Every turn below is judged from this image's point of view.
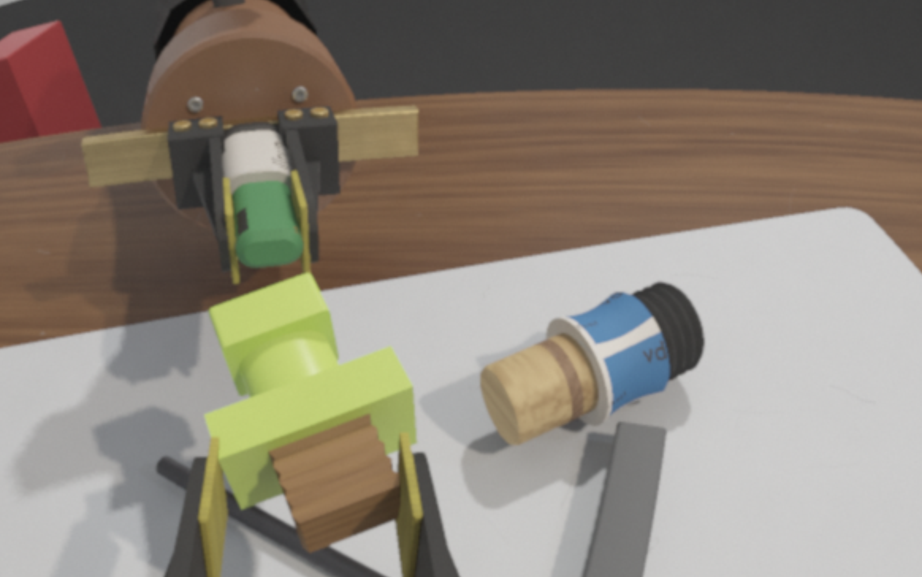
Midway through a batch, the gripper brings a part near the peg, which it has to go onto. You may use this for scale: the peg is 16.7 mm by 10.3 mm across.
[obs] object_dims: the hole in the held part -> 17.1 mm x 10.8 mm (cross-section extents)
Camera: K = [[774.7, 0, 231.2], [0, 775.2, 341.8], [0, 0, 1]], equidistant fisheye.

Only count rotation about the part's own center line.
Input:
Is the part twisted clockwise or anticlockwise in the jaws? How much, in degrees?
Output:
8 degrees anticlockwise
